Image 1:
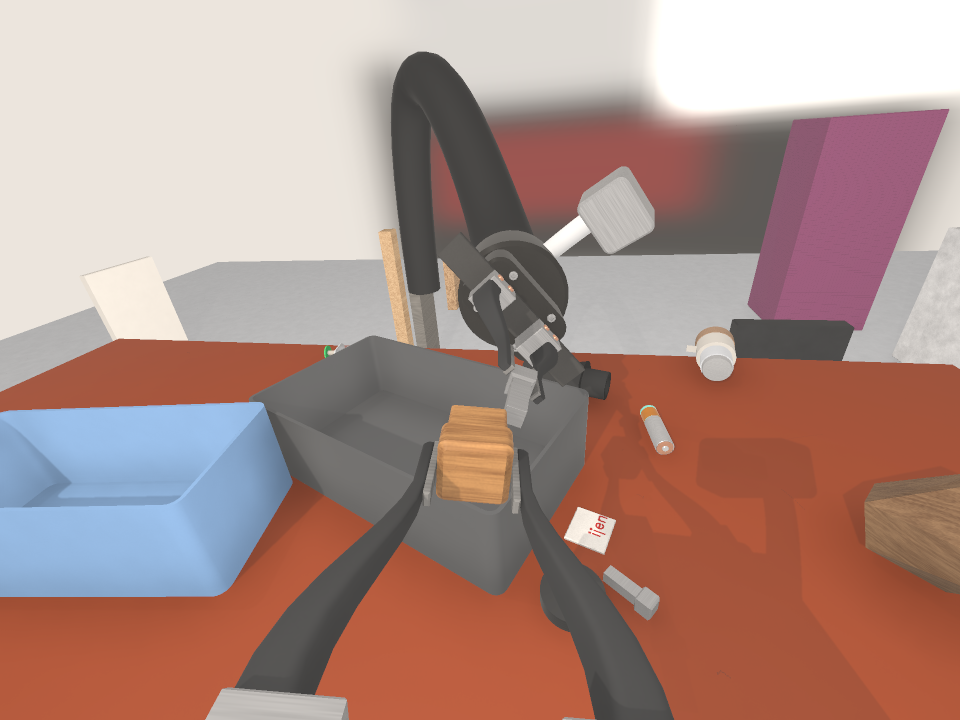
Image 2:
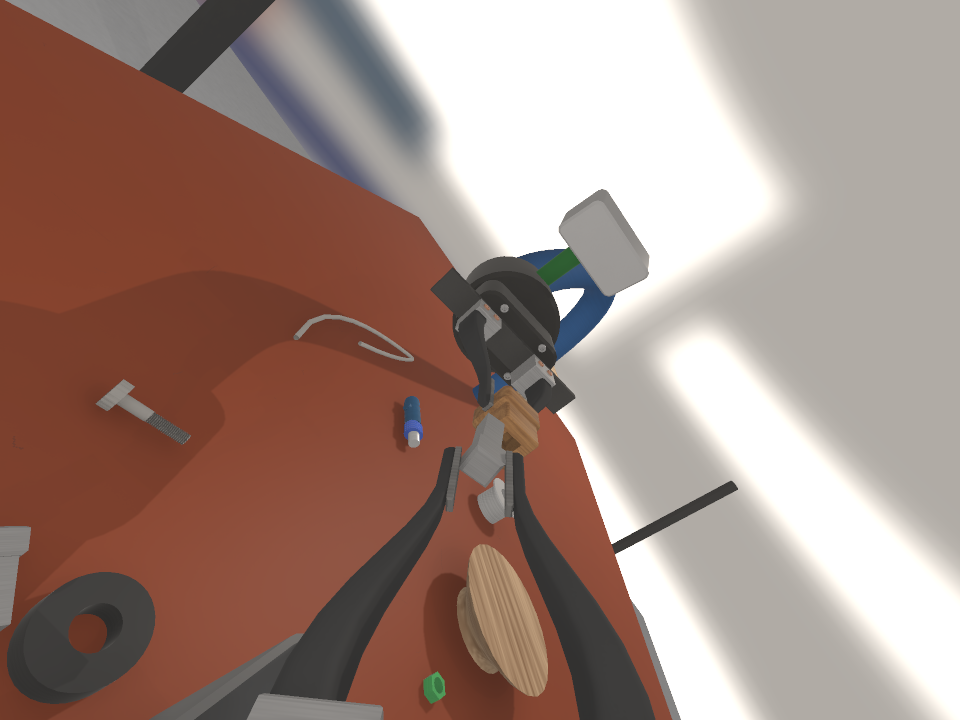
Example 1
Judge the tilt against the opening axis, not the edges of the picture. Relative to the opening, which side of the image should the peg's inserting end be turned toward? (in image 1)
Right
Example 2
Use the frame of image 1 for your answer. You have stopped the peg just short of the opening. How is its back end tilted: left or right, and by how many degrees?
Right, 8°
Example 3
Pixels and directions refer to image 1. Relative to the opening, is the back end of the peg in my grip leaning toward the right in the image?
Yes
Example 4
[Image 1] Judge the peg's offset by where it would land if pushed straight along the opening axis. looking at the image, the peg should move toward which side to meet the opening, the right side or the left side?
the left side
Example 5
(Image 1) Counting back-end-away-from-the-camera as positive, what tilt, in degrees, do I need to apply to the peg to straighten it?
2 degrees
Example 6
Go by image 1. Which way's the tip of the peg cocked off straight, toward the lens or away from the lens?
Away
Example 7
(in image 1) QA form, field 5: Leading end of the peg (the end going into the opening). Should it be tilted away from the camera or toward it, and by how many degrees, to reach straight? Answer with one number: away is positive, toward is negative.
-2°
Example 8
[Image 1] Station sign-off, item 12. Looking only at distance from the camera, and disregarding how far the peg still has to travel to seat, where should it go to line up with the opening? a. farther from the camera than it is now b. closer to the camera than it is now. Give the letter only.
a
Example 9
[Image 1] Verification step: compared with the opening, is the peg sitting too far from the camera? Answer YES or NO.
NO
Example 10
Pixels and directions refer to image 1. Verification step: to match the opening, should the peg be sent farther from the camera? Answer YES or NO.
YES
